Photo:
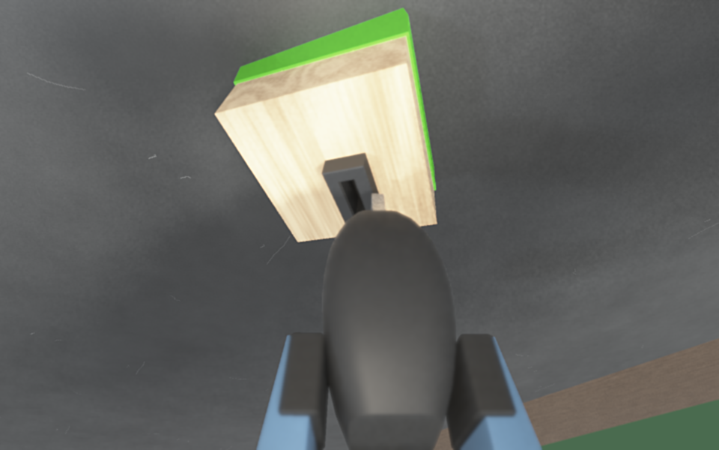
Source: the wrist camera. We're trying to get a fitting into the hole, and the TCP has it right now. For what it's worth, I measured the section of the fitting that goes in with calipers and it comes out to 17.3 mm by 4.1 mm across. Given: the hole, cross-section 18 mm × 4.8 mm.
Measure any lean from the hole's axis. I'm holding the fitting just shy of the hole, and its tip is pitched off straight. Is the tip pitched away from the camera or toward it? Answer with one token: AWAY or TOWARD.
AWAY
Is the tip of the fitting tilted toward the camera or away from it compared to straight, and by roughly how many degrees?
Away from the camera, 10°
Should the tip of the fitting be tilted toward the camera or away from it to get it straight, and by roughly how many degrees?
Toward the camera, 10°
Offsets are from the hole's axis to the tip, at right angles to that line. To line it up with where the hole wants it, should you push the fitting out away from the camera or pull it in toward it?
Pull in
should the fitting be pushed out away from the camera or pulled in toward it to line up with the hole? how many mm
pulled in toward the camera, 1.2 mm
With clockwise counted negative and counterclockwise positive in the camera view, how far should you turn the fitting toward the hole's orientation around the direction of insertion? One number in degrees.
+17°
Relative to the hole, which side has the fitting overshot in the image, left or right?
Right
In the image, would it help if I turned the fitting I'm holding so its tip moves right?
Yes
